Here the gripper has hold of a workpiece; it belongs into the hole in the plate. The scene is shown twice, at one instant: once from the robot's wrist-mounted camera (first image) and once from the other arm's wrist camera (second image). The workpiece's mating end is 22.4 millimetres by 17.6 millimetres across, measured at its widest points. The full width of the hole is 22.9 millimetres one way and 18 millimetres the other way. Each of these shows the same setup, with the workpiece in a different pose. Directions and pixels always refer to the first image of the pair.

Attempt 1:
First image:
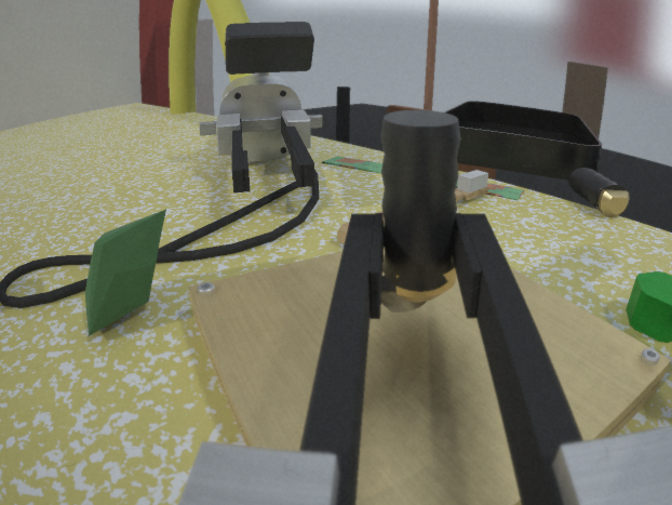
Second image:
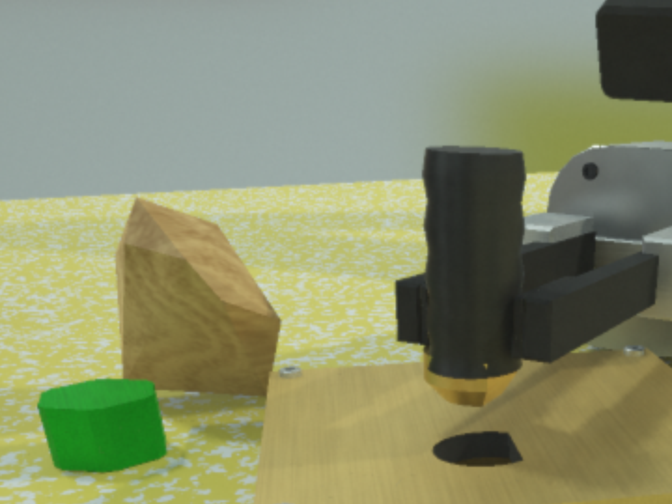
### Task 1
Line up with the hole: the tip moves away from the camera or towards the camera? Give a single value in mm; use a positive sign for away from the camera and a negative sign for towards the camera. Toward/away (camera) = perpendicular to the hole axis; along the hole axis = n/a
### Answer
9
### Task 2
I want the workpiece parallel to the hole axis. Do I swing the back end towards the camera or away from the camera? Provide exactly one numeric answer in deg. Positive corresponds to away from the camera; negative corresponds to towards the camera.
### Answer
2
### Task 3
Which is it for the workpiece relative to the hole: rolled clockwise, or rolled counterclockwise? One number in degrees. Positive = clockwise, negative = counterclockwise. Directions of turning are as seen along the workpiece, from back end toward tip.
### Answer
31
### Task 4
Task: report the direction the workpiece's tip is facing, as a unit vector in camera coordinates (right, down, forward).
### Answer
[0.00, 0.90, 0.43]

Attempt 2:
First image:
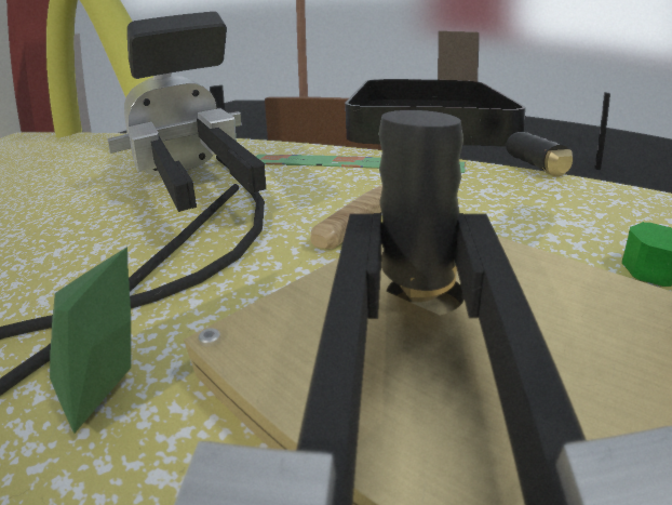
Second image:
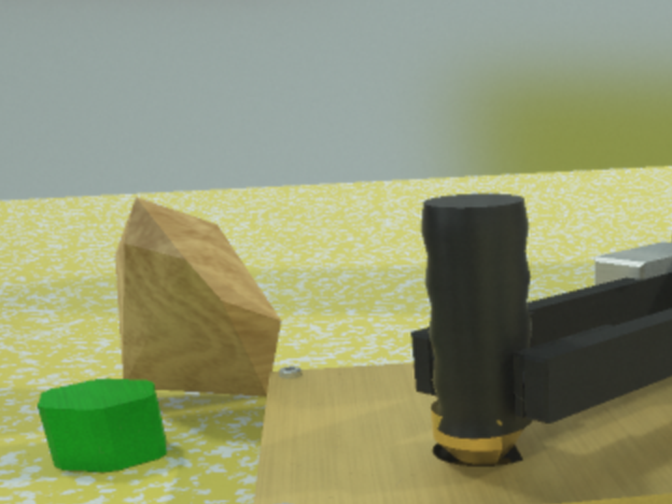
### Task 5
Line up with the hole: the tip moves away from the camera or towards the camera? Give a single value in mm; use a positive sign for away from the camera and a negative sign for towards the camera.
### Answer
-2
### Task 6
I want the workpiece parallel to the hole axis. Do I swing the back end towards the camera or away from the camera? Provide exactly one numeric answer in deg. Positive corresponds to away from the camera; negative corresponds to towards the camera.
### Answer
0
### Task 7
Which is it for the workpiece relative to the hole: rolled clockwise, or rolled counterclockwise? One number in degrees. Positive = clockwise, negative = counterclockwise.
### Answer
28
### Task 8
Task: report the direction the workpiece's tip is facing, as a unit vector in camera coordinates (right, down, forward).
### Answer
[0.00, 0.90, 0.43]

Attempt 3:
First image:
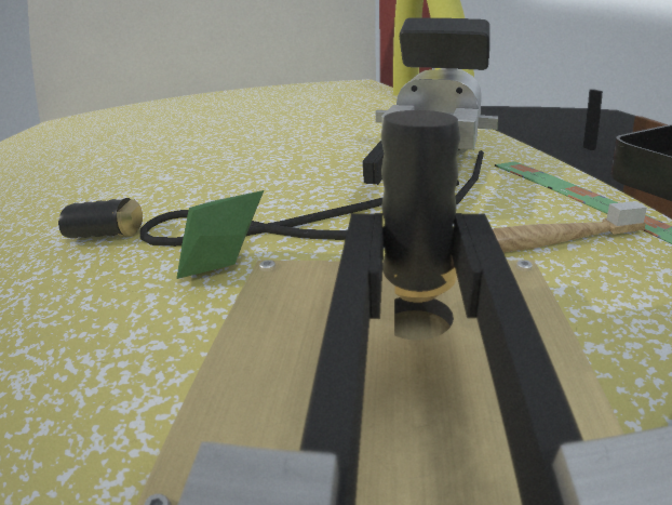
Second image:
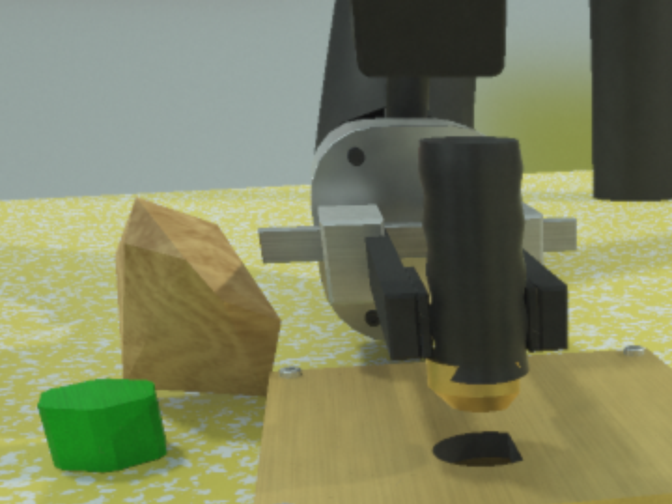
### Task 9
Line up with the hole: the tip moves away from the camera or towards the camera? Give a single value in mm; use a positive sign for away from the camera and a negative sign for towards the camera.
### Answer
0
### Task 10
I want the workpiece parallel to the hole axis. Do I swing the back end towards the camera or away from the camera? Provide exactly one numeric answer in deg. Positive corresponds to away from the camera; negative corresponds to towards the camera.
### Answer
0
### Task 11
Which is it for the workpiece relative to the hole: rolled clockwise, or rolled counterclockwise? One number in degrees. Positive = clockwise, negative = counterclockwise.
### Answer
0
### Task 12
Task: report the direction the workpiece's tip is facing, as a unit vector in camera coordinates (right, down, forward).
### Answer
[0.00, 0.90, 0.43]

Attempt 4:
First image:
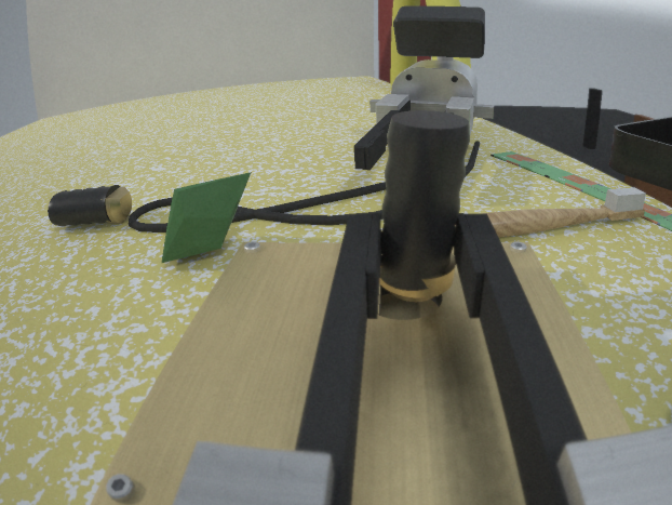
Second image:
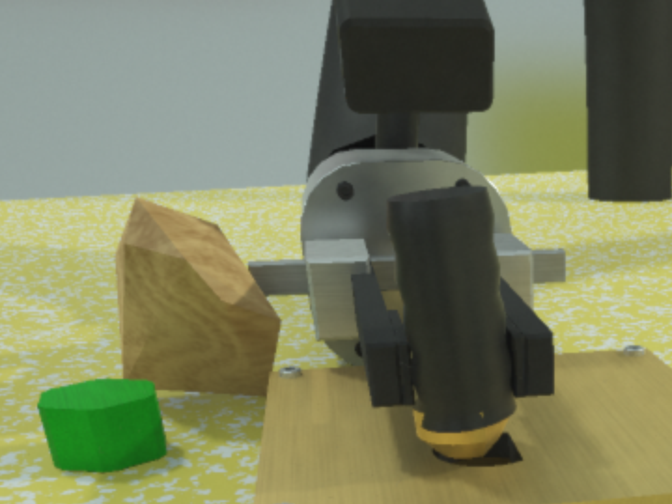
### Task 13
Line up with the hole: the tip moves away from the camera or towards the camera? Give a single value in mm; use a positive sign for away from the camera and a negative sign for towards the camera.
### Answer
-3
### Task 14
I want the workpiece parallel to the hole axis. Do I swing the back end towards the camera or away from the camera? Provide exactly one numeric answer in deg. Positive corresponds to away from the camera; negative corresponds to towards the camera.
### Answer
1
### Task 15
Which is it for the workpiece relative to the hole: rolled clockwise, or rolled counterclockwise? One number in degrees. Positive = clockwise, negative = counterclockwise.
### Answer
26
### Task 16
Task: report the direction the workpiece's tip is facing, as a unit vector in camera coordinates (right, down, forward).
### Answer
[-0.07, 0.89, 0.45]

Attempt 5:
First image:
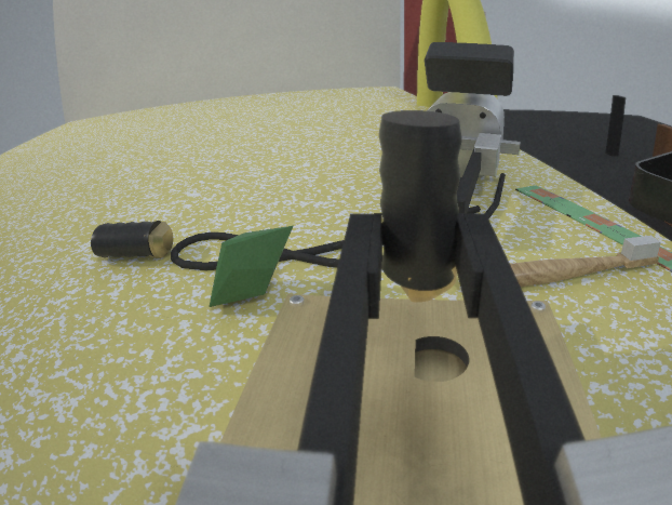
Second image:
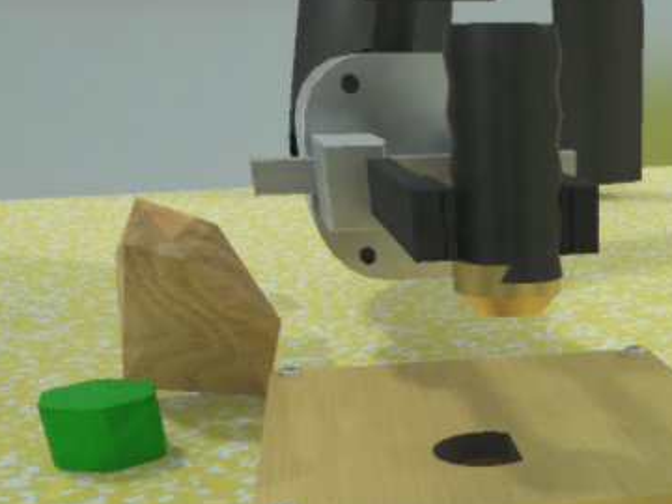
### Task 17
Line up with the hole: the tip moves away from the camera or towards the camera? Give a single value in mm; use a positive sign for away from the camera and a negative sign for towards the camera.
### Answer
2
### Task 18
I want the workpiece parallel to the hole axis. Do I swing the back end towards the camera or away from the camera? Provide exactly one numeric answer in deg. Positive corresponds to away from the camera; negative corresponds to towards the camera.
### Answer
0
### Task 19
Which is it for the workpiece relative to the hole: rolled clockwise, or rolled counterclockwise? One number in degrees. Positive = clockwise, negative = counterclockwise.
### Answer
-23
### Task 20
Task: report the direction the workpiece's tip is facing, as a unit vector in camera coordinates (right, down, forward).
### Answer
[0.01, 0.90, 0.43]
